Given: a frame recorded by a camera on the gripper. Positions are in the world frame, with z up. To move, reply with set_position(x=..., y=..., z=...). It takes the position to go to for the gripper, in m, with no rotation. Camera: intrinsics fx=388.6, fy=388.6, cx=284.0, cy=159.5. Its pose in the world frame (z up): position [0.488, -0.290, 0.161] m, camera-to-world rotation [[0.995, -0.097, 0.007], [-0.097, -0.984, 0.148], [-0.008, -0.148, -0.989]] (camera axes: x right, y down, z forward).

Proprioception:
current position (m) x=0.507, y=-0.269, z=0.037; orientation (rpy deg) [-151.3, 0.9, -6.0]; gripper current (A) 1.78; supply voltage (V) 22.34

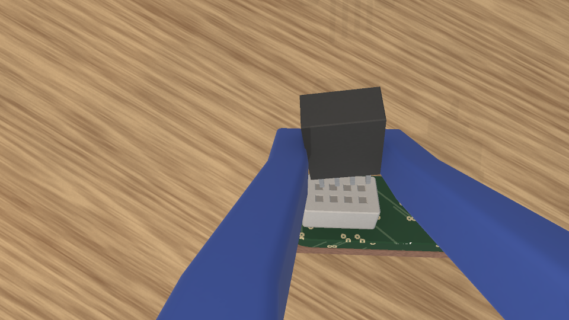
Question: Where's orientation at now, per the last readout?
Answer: [-151.3, 0.9, -6.0]
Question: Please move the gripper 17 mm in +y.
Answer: set_position(x=0.507, y=-0.252, z=0.037)
